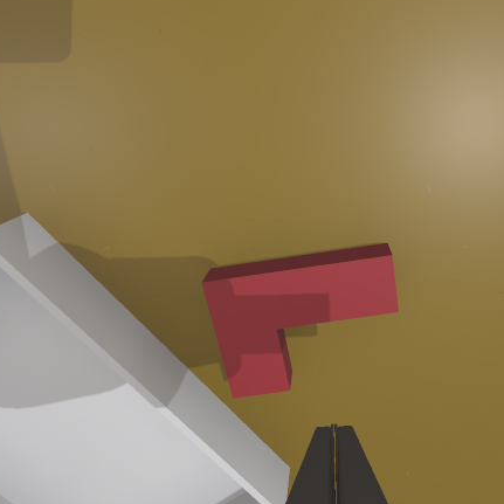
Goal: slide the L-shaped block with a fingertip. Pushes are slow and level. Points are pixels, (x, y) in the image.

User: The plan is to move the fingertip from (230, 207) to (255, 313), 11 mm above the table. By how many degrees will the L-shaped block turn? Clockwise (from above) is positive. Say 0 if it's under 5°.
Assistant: -25

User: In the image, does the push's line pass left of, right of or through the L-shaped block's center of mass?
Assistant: Left of it
